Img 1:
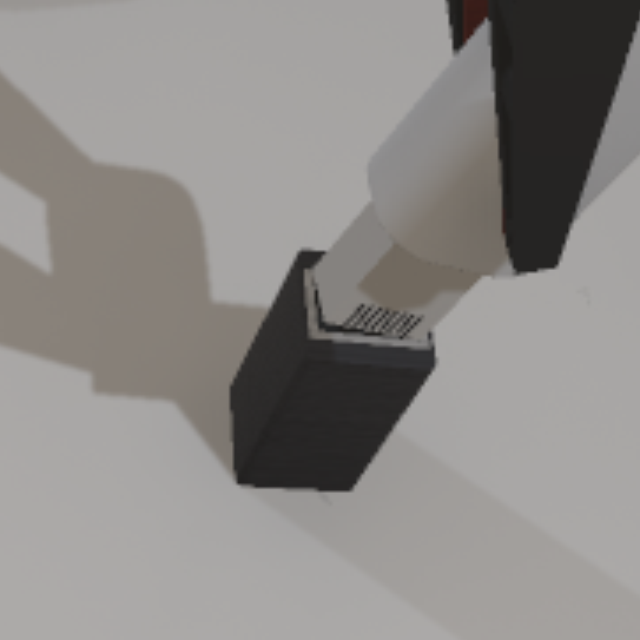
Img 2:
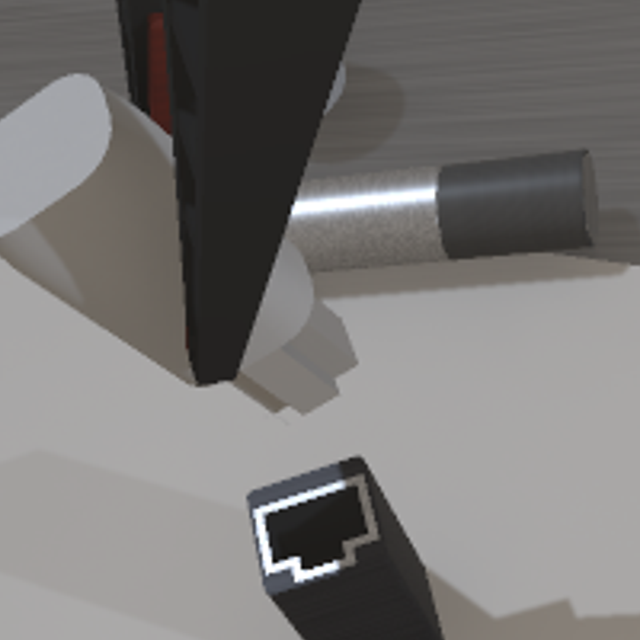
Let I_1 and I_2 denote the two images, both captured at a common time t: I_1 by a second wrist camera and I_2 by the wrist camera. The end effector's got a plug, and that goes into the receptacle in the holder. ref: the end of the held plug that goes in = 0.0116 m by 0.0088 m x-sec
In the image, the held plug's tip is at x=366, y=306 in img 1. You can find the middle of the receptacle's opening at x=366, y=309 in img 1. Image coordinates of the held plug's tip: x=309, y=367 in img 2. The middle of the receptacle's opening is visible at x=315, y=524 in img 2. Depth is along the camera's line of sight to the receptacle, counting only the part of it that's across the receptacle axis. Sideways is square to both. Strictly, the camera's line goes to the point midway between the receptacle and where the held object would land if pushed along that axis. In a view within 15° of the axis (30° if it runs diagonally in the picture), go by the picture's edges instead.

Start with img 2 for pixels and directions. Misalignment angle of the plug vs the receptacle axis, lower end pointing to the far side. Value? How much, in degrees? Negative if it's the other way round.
1

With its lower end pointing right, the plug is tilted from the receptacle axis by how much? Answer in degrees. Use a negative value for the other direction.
14

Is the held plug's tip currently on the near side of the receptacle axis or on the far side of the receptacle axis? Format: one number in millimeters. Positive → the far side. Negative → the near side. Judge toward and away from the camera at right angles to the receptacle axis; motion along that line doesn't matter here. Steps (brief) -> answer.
Img 2: lower end at x=309, y=367, receptacle at x=315, y=524
Img 1: lower end at x=366, y=306, receptacle at x=366, y=309
Let g be the gap along the axis, d the offset away from img 2's camera, and s the offset to the right in img 2
s ≈ 9.0 mm
In img 2 it looks 15.3 mm out along the axis: 0.54 g + 0.84 d - 0.04 s = 15.3
In img 1 it looks 0.2 mm out along the axis: 0.62 g - 0.55 d - 0.56 s = 0.2
Solving: g = 15.9 mm, d = 8.4 mm
=> 8.4

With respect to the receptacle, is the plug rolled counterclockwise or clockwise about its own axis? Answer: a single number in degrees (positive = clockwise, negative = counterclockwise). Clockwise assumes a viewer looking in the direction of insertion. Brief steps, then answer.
Across its lower end, its midline runs from x=267, y=392 to x=351, y=342
Matched to the receptacle, that would run from x=266, y=389 to x=352, y=345
So it's rolled about 4° counterclockwise
=> -4

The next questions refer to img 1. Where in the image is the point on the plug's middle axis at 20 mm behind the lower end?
x=475, y=185

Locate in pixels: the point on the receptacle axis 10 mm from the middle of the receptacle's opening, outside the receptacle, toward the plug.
x=395, y=259

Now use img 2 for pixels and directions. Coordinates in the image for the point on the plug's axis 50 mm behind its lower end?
x=35, y=158

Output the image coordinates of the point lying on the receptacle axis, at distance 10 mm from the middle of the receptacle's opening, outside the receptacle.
x=289, y=485

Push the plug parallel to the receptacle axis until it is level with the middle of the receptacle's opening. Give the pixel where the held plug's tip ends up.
x=347, y=436

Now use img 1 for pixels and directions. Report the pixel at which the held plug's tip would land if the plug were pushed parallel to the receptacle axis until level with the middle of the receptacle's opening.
x=320, y=385

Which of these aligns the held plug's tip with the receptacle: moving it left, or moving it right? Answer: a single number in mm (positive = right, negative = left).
0.2
